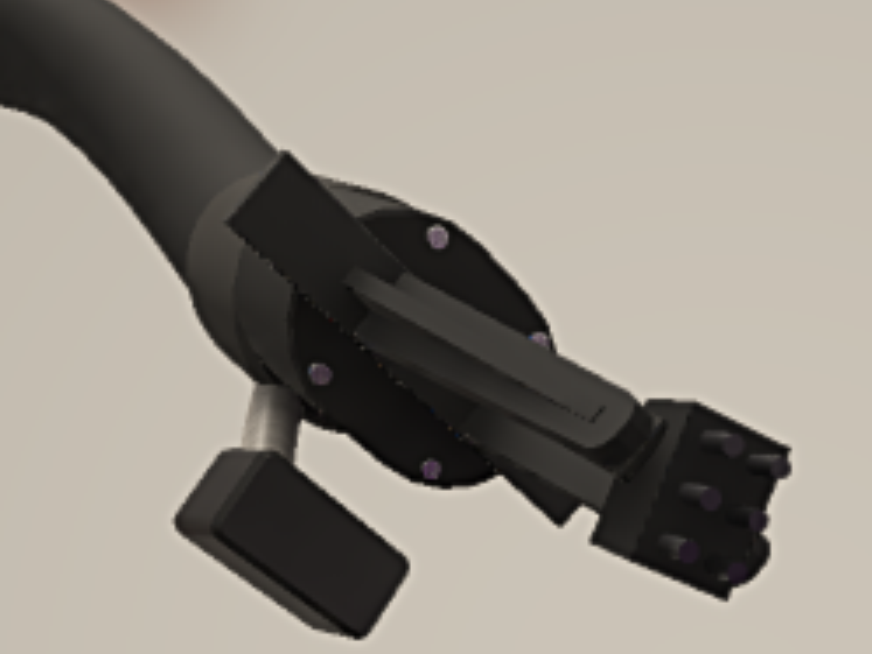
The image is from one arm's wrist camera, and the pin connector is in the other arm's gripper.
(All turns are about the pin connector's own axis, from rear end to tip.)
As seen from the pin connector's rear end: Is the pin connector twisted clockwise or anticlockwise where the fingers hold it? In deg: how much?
Clockwise, 18°

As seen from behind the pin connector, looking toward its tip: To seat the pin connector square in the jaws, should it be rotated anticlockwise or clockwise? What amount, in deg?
Anticlockwise, 18°
